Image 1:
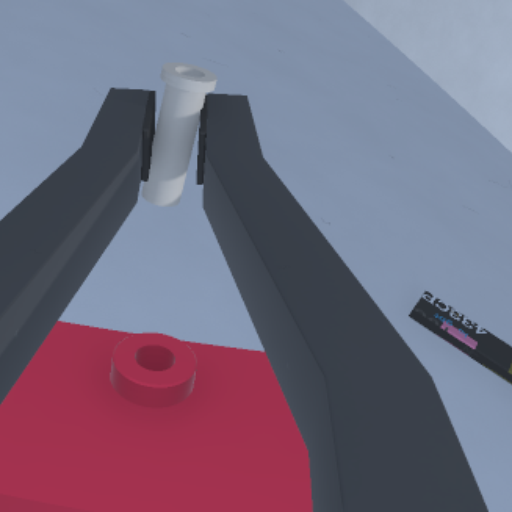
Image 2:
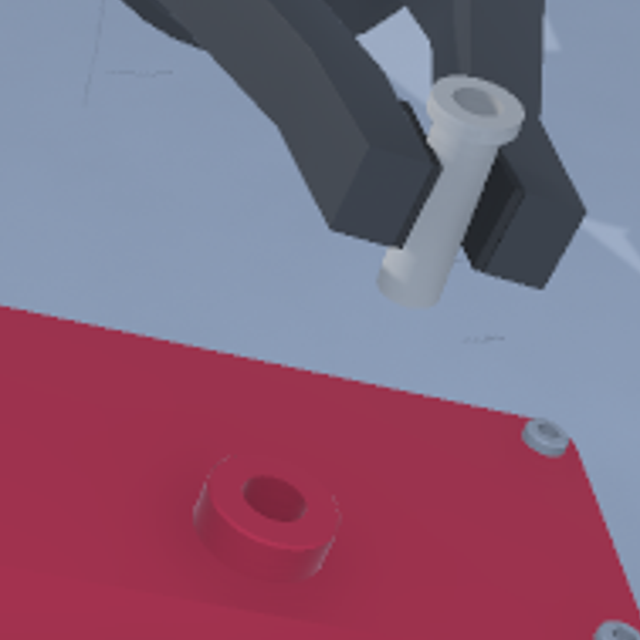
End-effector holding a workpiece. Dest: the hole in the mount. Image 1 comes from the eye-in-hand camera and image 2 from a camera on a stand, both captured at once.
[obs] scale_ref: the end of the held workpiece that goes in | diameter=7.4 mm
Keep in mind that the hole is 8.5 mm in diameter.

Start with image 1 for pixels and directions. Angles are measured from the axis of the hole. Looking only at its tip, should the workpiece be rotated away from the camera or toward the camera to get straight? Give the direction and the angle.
Away from the camera, 4°

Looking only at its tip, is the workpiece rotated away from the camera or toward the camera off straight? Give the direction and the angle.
Toward the camera, 4°

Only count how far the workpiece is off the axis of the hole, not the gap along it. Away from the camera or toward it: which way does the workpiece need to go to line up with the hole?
toward

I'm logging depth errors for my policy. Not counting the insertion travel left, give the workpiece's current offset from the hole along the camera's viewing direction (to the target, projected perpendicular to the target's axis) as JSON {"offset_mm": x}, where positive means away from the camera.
{"offset_mm": 3}

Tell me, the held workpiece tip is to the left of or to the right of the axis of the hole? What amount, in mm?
Left, 3 mm

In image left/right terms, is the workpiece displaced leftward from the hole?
Yes

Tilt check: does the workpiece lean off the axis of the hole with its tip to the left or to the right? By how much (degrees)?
Left, 5 deg

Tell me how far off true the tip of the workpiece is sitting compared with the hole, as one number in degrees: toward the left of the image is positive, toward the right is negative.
5°

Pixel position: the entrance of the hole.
[155, 357]

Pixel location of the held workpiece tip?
[160, 197]

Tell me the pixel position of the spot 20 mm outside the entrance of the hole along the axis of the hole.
[166, 280]

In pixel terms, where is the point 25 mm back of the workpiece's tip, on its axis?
[189, 73]

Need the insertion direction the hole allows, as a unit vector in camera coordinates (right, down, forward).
[-0.11, 0.92, 0.36]

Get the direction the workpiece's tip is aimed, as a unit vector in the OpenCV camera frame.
[-0.21, 0.93, 0.30]

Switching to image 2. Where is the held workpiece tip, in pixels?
[408, 288]

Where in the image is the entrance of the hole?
[274, 498]

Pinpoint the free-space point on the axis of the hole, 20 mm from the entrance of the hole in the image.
[328, 376]

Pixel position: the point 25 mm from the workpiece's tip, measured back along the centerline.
[477, 104]

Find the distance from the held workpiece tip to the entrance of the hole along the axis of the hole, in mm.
37 mm

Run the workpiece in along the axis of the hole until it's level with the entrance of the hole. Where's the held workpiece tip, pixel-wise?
[302, 520]

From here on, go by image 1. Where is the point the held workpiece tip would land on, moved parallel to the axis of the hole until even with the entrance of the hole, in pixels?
[141, 345]

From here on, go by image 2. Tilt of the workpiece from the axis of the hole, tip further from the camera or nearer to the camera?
Further

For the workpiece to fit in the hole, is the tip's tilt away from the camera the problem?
Yes
